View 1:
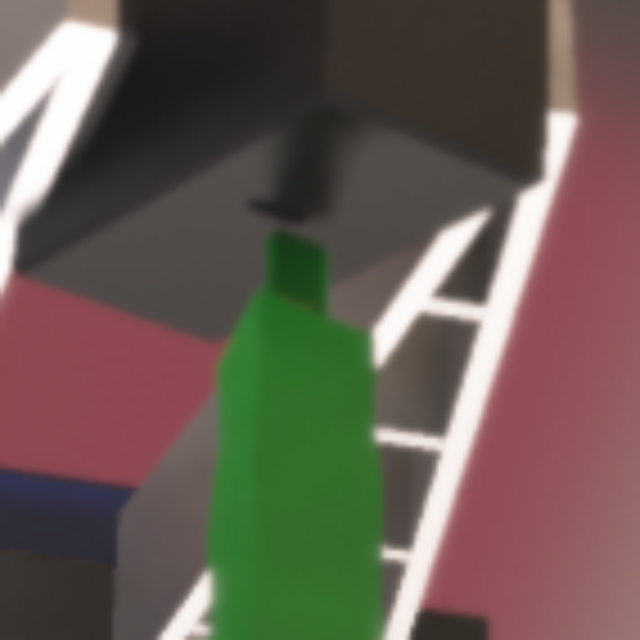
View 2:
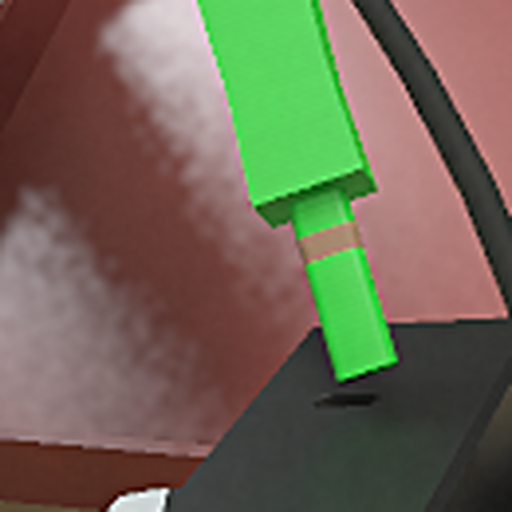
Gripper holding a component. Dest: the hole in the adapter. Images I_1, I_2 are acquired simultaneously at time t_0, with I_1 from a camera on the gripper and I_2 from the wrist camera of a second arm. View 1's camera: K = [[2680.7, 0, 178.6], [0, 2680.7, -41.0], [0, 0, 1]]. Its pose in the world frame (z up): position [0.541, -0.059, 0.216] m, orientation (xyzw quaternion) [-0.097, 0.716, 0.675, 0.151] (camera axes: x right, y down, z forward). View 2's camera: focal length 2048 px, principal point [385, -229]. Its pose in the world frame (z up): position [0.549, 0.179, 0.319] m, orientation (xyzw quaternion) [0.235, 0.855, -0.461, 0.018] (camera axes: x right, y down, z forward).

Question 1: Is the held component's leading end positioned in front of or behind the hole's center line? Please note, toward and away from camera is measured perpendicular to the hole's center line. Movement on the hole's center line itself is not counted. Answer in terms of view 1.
behind
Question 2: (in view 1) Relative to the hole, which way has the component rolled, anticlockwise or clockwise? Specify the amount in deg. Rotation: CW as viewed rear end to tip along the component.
Hard to tell from this view: somewhere between 15° clockwise and 18° anticlockwise. I'd look again from closer, or from another side.
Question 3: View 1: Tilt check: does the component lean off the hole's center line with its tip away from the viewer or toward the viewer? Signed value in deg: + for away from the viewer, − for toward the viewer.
34
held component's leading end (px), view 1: [297, 245]
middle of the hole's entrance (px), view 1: [277, 212]
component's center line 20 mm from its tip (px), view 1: [296, 447]
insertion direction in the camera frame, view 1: [0.07, -0.85, 0.52]
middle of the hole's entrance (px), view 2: [345, 400]
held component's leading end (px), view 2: [367, 373]
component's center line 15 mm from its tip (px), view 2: [299, 140]
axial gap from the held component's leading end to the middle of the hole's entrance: 1.6 mm
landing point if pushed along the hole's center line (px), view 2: [371, 399]
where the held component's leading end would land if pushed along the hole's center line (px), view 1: [298, 221]
